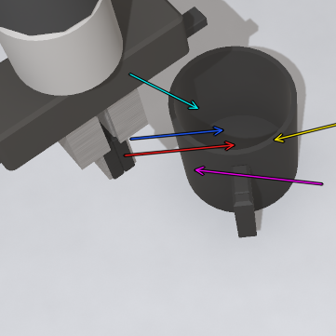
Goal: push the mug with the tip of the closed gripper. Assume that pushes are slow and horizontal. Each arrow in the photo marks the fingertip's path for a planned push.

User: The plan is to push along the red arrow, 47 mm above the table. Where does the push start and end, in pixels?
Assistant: From [124, 155] to [233, 145]

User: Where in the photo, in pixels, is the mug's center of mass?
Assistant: [238, 145]

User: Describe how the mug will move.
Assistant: It slides, and turns counterclockwise by about 20° (seen from above).
